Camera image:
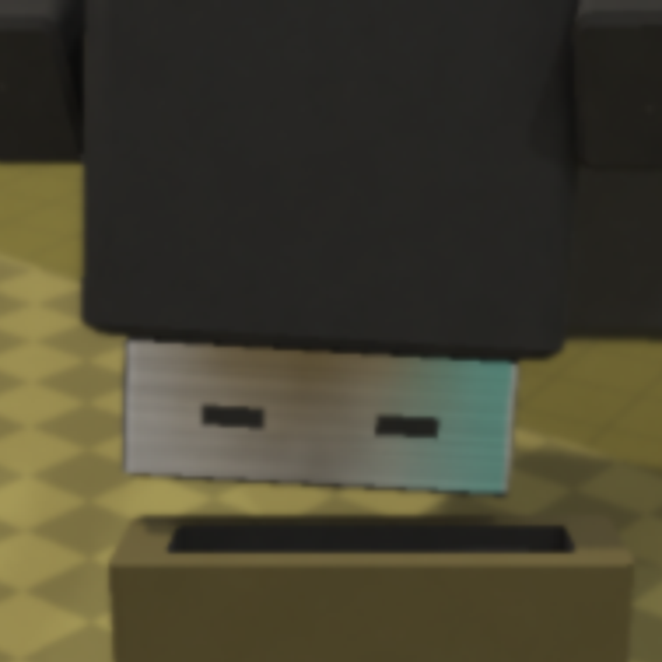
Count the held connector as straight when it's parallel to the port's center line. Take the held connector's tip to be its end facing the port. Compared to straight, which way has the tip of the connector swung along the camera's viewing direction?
Toward the camera
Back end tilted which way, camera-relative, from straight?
Away from the camera.
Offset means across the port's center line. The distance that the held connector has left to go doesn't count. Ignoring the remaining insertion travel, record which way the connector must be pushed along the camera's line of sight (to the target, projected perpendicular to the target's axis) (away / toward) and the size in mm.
Toward, 6.0 mm
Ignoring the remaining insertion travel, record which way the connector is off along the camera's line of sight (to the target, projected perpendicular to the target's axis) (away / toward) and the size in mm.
Away, 6.0 mm
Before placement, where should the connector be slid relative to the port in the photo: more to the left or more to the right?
It should be slid more to the right.
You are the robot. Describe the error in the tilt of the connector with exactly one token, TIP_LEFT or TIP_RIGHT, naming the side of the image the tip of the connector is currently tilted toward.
TIP_LEFT
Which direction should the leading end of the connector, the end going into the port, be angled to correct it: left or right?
right
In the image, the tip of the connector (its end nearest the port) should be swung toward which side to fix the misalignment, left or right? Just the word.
right
